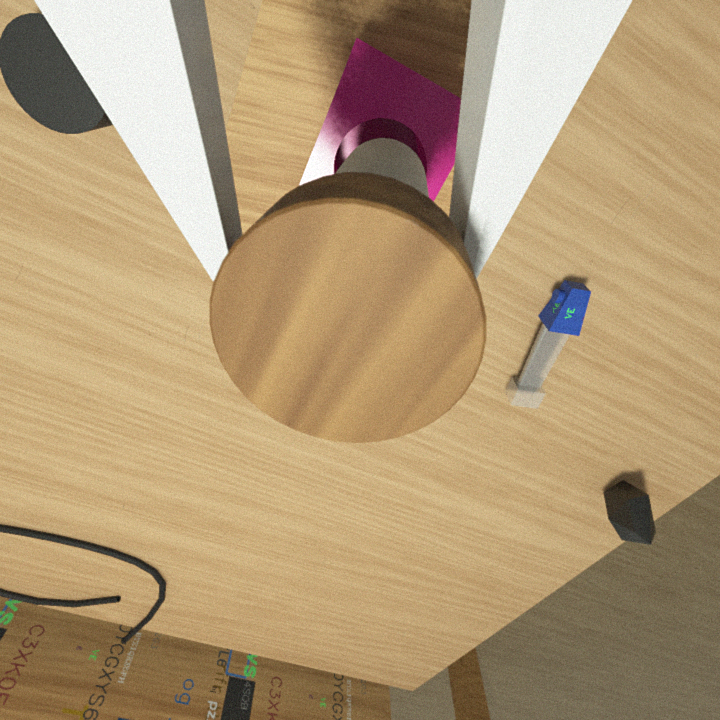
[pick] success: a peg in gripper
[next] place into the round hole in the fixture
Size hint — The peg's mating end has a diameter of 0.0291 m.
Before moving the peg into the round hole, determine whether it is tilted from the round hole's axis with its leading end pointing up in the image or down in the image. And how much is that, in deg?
down, 0.8°
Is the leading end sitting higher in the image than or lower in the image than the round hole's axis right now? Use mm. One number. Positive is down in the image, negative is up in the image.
2
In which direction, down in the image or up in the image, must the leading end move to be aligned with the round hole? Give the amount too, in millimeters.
up, 2 mm
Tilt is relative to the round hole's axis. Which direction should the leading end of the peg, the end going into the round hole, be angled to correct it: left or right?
left
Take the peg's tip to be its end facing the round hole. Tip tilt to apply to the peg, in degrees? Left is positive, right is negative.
+6.1°
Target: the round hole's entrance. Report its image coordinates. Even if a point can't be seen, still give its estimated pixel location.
(380, 171)
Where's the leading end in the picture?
(382, 186)
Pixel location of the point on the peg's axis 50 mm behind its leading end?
(371, 231)
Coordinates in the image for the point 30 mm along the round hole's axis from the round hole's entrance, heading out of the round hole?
(385, 191)
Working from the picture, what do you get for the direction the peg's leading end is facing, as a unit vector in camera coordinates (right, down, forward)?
[0.10, -0.54, 0.84]
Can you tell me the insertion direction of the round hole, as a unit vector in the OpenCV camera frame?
[0.00, -0.55, 0.83]
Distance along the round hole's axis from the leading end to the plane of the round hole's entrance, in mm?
Hard to tell from nearly end-on: probably 5 to 23 mm. A side view would settle it.
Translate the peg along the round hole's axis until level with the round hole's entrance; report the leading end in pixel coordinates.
(380, 178)
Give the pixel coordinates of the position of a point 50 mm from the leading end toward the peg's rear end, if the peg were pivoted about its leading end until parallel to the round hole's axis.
(393, 235)
